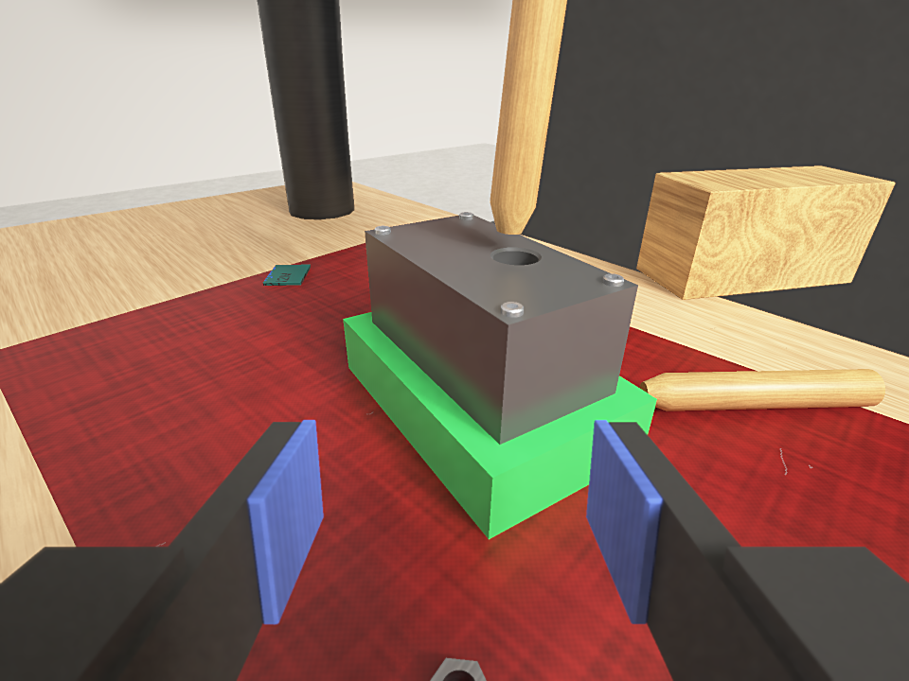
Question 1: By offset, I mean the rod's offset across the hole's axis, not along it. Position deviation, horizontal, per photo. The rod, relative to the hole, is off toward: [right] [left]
Left
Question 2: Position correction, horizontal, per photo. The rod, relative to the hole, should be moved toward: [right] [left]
Right
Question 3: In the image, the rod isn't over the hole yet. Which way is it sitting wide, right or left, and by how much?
Left, 3.0 mm
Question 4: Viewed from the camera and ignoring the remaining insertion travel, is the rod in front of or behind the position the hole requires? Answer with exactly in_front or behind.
behind
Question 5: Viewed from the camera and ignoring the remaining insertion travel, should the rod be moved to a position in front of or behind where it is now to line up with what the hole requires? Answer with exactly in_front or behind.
in_front
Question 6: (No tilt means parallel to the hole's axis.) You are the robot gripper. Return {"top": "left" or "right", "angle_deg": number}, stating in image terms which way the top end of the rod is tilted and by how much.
{"top": "right", "angle_deg": 4}
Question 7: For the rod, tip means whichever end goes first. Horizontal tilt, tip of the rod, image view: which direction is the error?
Left
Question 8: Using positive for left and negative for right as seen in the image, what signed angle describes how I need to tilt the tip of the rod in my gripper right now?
-4°
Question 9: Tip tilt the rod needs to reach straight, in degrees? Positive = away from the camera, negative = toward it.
+6°
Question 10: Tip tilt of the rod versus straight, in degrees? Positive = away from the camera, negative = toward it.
-6°
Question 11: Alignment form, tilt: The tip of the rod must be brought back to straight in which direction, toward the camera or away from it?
The tip must be brought back 6° away from the camera.
